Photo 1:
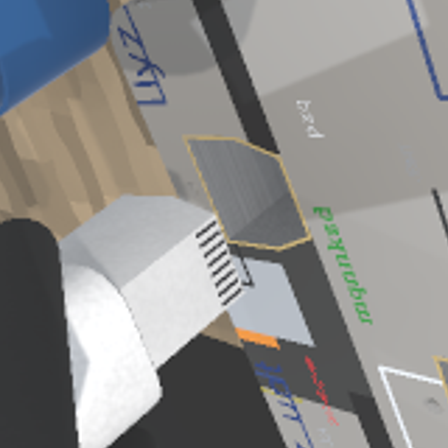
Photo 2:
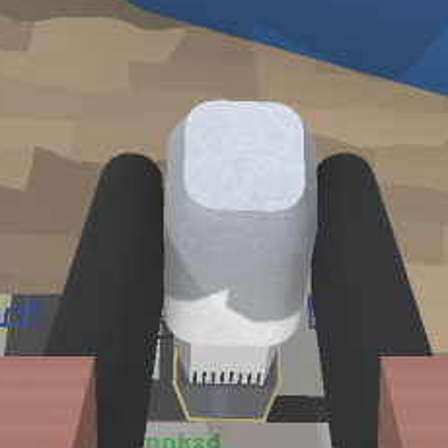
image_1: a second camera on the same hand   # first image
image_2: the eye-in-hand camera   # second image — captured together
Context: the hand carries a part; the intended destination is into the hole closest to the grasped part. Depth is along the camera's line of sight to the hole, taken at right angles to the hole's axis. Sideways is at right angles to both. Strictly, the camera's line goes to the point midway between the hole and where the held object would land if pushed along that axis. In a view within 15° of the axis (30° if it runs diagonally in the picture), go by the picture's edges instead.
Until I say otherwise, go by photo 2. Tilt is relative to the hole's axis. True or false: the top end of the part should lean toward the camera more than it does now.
False
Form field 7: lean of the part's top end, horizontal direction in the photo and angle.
Right, 2.9°
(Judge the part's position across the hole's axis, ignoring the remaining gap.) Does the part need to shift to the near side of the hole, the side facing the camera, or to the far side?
far
